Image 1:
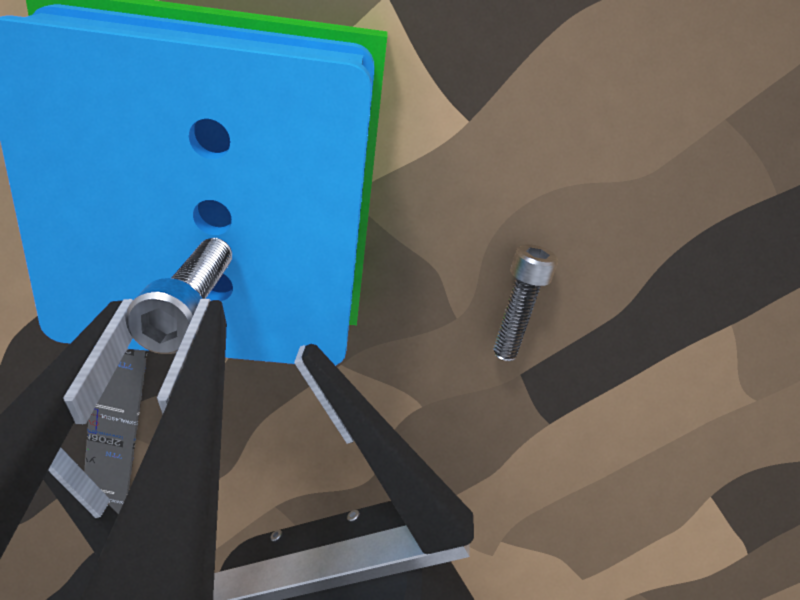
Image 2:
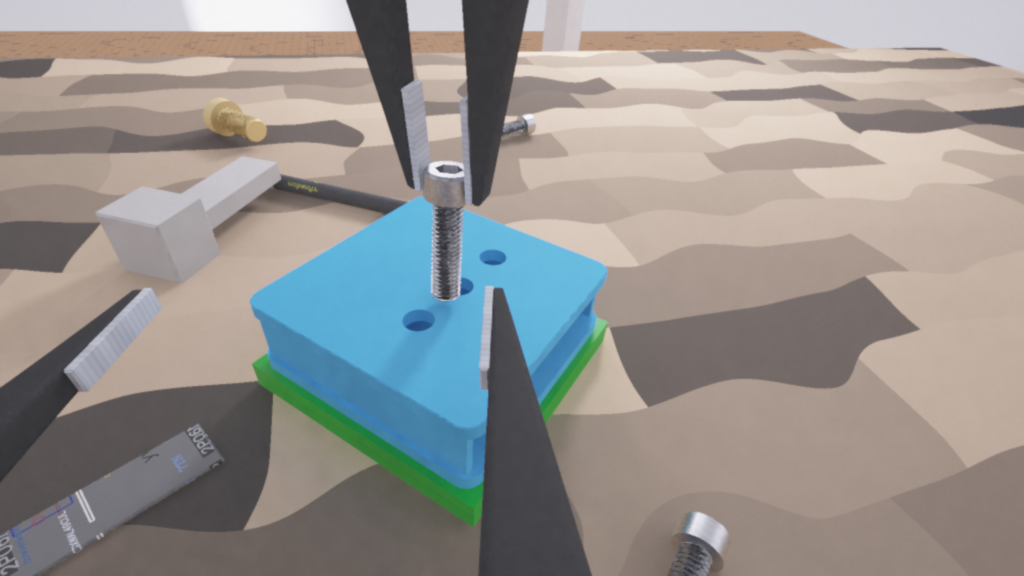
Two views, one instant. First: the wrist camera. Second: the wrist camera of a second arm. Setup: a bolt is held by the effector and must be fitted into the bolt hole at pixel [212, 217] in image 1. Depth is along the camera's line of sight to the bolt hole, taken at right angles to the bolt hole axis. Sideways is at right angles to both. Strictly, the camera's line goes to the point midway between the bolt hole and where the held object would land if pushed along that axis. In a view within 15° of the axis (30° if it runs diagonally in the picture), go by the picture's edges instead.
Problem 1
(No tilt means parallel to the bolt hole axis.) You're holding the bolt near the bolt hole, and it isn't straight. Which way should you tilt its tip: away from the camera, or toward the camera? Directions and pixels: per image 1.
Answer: toward

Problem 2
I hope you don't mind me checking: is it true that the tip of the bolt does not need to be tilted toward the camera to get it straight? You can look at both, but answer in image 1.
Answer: No

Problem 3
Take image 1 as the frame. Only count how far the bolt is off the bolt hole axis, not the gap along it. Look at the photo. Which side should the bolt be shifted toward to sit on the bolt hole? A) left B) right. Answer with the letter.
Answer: A

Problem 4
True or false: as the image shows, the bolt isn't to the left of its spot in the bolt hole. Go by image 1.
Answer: True

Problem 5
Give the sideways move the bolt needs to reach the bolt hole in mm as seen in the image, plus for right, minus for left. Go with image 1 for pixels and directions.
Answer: -5.6 mm

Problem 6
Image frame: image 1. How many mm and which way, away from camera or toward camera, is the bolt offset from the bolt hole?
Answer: 7.9 mm away from the camera.

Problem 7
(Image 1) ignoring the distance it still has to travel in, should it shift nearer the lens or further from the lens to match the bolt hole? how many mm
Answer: nearer the lens, 7.9 mm

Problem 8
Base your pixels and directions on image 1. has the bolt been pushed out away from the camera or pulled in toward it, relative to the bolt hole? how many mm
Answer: pushed out away from the camera, 7.9 mm

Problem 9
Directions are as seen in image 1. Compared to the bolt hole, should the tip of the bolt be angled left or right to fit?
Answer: Left.
